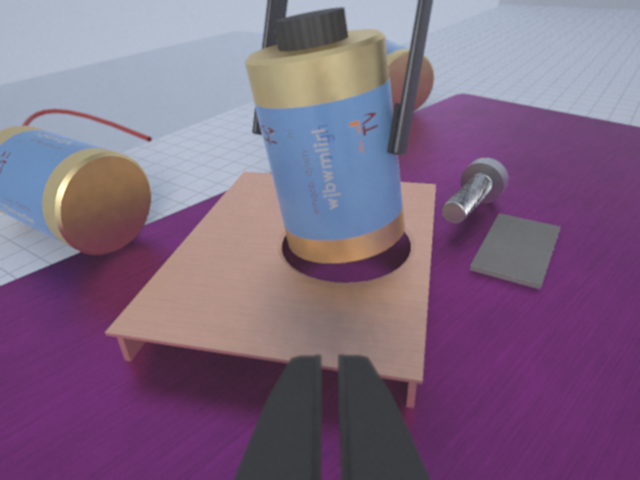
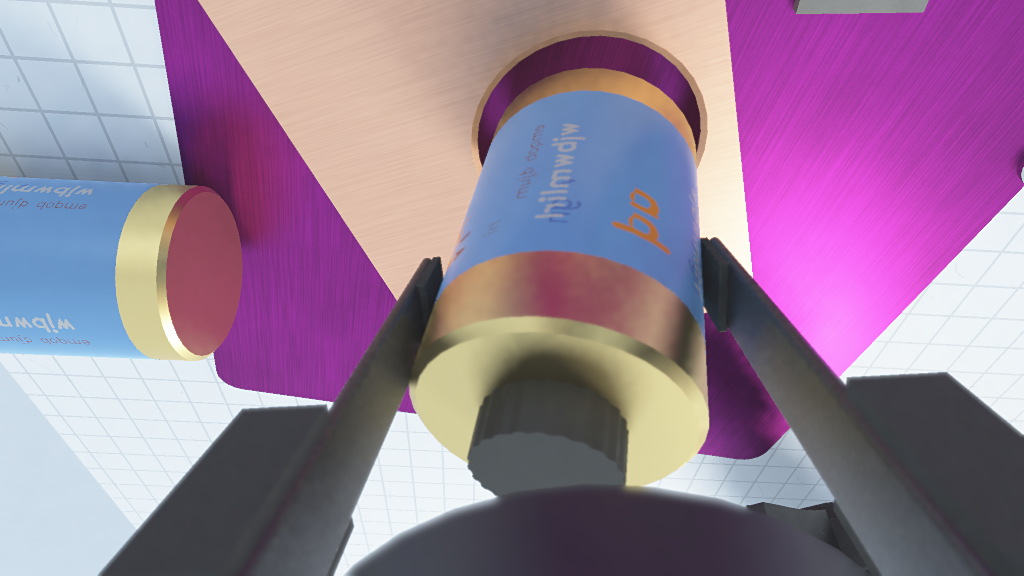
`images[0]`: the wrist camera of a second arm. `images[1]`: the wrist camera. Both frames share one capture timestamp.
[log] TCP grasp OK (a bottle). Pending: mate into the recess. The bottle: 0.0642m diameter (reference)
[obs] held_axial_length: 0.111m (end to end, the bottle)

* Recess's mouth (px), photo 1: [345, 242]
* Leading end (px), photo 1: [346, 234]
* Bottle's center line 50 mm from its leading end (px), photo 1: [331, 147]
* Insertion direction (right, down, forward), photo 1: [0.03, 0.84, 0.54]
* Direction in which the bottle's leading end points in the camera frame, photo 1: [0.18, 0.86, 0.48]
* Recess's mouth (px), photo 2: [587, 146]
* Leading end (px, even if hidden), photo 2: [592, 160]
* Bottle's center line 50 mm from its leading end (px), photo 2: [576, 266]
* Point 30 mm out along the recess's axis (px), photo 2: [594, 202]
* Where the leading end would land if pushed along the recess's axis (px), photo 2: [590, 149]
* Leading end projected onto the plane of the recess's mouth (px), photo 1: [346, 243]

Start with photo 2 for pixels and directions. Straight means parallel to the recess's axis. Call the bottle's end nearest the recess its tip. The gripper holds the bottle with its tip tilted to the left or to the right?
The tip is tilted to the right.

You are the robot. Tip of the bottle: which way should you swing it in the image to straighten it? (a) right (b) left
b

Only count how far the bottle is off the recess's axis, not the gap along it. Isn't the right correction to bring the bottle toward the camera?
Yes

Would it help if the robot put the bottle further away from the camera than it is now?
No

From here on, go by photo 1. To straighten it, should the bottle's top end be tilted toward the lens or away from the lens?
Toward the lens, 3 degrees.

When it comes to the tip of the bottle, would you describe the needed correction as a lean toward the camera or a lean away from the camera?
Away
